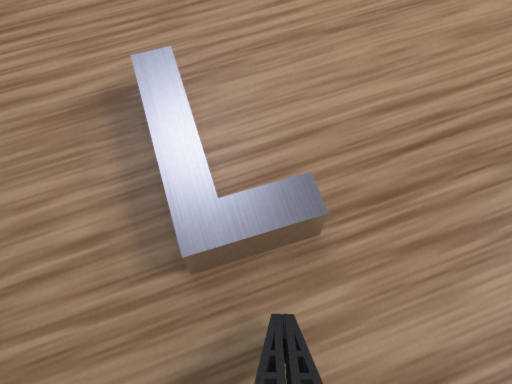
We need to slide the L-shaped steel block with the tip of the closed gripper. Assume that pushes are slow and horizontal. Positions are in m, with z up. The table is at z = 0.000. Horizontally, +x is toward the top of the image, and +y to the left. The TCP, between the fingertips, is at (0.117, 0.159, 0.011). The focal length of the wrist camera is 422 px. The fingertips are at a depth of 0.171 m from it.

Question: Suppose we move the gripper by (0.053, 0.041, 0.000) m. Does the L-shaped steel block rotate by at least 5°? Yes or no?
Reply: Yes

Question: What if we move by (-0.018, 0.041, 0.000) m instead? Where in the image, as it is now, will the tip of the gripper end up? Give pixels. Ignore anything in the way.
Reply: (177, 373)

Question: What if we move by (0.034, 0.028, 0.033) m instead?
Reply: (208, 218)
